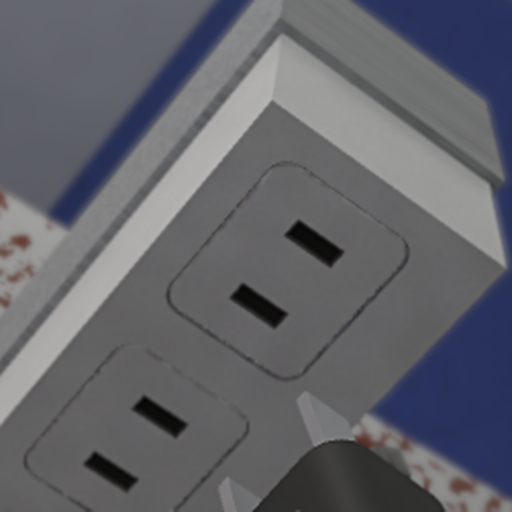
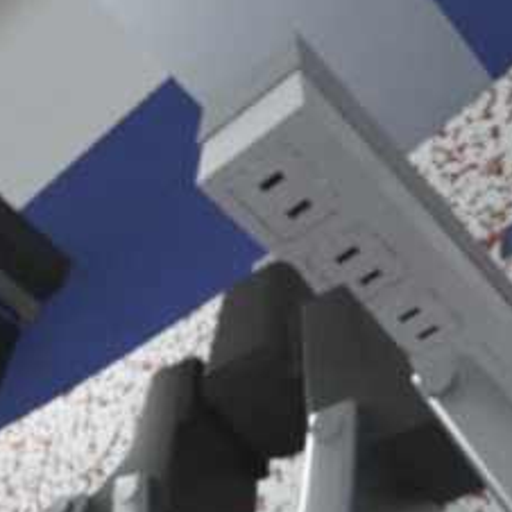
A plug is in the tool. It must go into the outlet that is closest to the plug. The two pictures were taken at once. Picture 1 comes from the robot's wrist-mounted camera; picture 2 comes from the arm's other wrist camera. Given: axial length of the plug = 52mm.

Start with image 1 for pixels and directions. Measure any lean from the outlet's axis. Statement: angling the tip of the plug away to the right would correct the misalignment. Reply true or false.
true
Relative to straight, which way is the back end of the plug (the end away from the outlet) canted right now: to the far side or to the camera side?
Camera side
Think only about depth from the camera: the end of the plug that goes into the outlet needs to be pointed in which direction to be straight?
Toward the camera
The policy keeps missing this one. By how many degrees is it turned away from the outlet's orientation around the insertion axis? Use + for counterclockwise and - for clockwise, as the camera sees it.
-5°
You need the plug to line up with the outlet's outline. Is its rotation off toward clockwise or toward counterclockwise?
It's off toward clockwise.
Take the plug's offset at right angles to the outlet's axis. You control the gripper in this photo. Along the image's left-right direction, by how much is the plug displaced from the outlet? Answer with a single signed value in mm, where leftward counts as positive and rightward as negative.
-1.4 mm
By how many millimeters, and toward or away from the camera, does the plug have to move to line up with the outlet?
2.3 mm away from the camera.
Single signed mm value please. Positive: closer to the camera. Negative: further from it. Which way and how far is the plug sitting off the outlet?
2.3
